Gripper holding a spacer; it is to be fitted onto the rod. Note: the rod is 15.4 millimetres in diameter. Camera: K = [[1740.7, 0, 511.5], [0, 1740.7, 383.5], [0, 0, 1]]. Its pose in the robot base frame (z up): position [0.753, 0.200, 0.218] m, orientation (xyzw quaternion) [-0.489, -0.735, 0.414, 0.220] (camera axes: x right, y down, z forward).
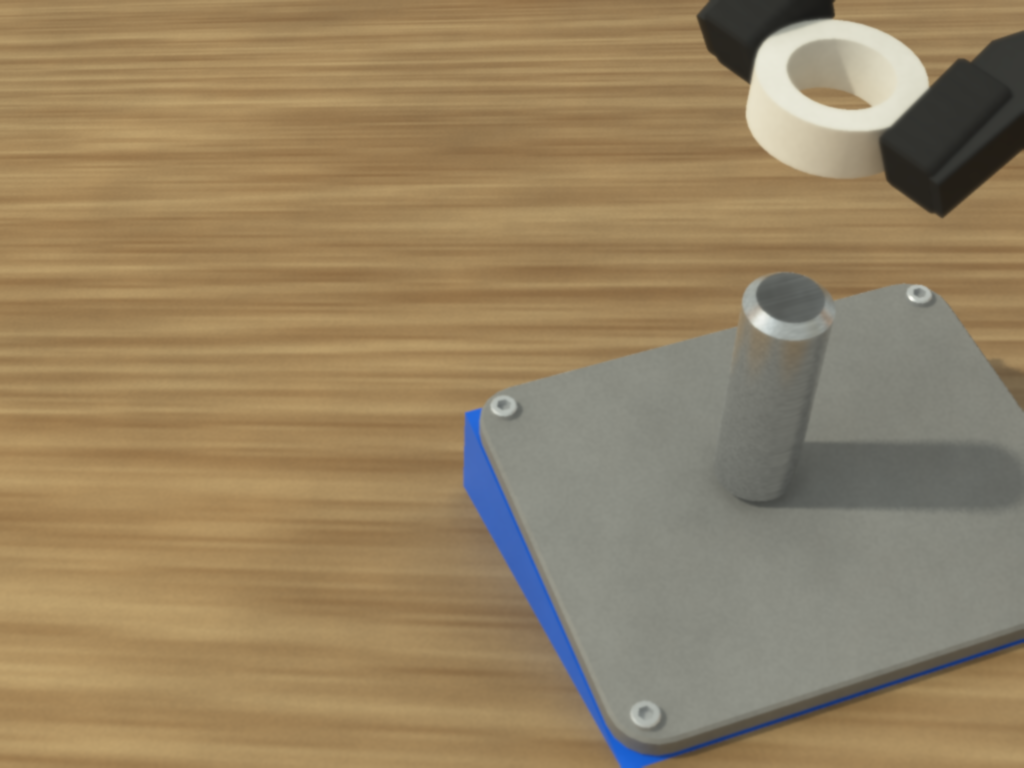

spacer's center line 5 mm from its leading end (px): (836,96)

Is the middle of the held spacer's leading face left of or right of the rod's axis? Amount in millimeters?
right, 0.4 mm
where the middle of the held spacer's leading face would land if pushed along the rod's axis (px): (793,294)
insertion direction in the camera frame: [-0.02, 0.64, 0.77]
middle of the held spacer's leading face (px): (829,122)
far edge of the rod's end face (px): (795,273)
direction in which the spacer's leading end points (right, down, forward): [-0.05, 0.65, 0.76]

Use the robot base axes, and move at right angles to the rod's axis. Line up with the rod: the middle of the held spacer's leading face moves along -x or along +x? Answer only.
+x

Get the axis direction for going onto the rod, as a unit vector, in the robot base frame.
[-0.21, -0.21, -0.96]
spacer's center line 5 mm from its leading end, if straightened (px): (835,96)

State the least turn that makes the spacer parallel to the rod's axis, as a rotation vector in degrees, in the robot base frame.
[1, 2, -1]
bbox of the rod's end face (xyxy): [756, 272, 824, 323]

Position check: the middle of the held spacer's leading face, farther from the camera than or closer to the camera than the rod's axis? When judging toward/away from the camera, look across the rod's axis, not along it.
farther

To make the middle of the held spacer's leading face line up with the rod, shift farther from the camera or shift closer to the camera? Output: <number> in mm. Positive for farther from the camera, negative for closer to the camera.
-0.7
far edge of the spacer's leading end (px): (840,71)
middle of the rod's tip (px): (790,297)

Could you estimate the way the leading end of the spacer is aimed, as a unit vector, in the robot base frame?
[-0.18, -0.23, -0.96]
